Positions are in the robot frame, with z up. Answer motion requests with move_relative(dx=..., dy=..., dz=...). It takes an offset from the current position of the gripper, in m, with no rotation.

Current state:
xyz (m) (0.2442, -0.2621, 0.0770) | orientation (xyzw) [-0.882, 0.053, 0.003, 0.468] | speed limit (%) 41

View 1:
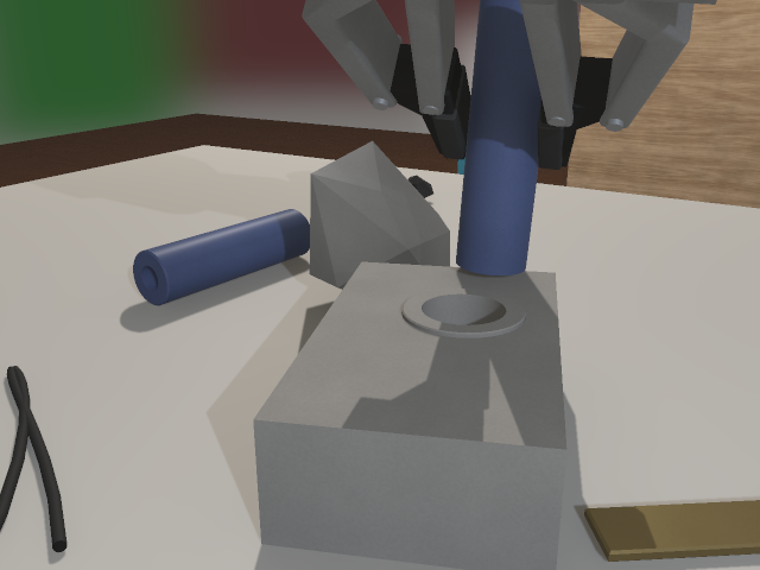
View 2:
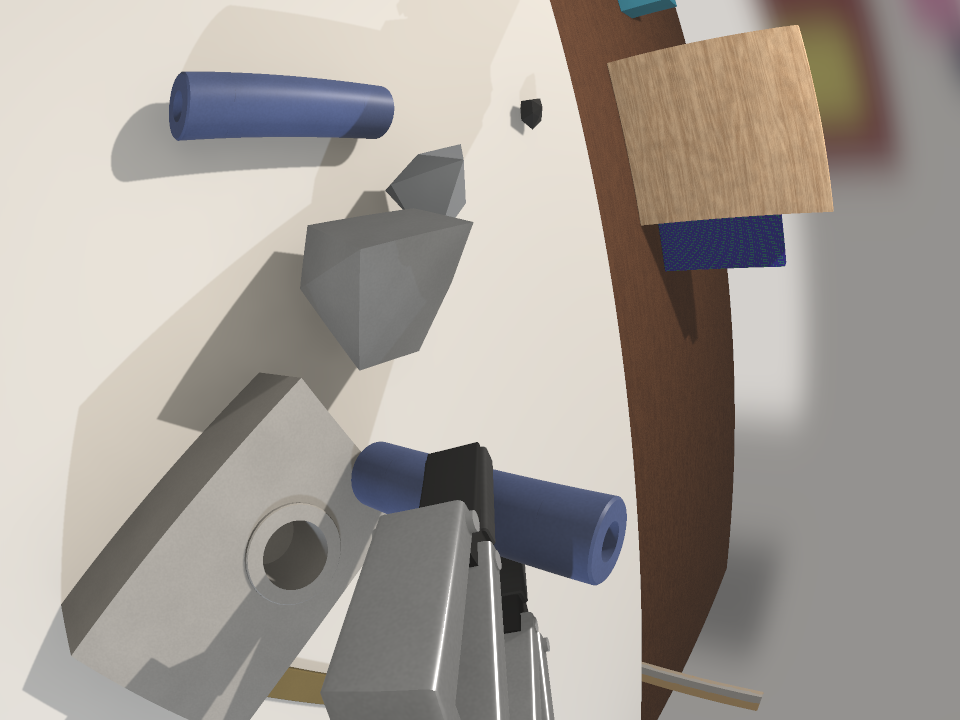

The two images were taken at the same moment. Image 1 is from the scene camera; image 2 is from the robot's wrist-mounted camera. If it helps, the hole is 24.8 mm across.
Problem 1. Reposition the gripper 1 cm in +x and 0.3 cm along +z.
move_relative(dx=0.0100, dy=0.0000, dz=0.0030)
